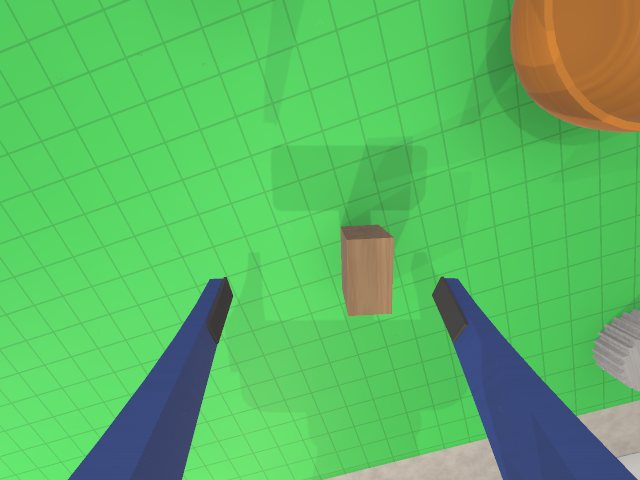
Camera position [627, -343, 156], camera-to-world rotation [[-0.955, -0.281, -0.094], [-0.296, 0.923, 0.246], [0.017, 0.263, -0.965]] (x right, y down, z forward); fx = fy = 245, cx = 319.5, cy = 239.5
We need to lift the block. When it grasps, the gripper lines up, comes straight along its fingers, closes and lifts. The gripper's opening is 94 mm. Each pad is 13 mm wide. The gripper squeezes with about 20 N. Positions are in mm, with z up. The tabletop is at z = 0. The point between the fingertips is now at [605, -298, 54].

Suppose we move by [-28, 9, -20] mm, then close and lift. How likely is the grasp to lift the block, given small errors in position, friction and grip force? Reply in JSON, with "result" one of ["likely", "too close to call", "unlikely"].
{"result": "too close to call"}
